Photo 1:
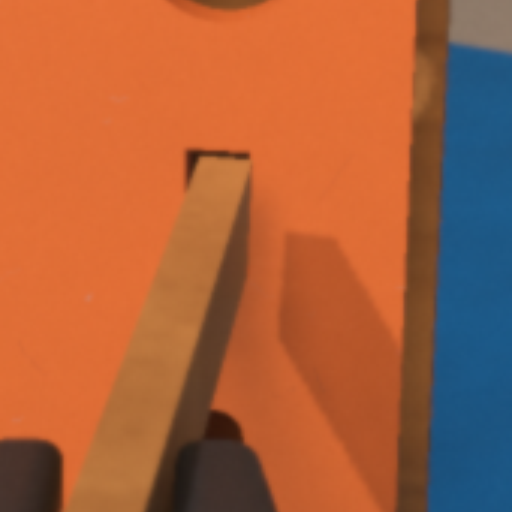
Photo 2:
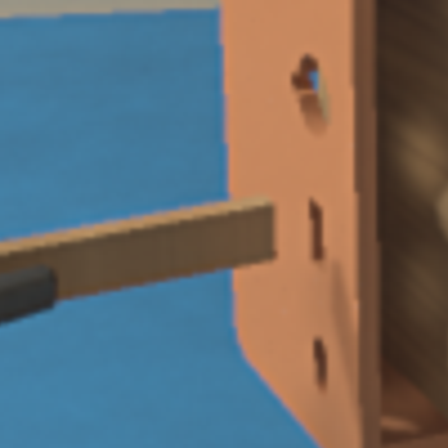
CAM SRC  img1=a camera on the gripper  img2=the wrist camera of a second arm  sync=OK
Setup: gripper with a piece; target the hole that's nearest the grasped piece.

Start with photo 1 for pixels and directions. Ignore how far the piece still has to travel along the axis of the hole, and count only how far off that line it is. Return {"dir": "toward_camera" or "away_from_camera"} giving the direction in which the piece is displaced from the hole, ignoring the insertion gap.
{"dir": "toward_camera"}

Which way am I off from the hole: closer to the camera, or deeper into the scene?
Closer to the camera.
